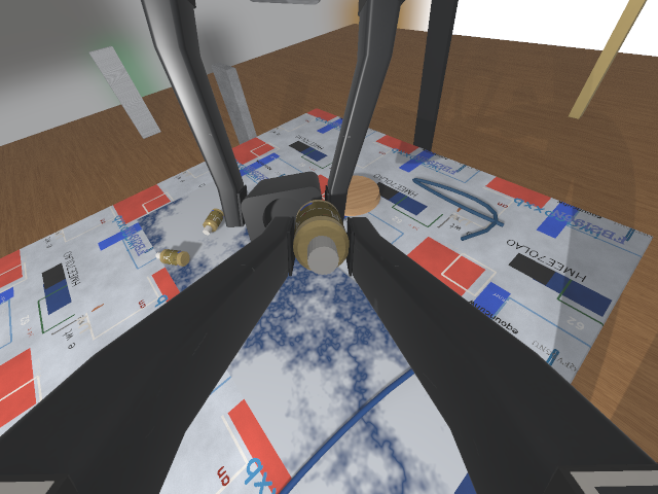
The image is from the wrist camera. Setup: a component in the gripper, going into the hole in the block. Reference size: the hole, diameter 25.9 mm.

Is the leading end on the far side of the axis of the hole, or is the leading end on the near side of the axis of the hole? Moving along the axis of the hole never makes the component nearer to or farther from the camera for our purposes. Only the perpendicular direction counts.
Near side

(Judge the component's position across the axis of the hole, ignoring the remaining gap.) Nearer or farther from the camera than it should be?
nearer

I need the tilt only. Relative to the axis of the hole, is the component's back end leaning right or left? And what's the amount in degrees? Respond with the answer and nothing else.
Right, 1 degree

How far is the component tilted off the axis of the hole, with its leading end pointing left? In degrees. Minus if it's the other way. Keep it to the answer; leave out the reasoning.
+1
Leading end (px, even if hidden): [318, 220]
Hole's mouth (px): [285, 219]
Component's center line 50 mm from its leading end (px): [323, 258]
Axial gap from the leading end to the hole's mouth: 6.0 mm
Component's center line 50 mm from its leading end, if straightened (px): [321, 258]
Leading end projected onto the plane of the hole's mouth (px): [317, 217]
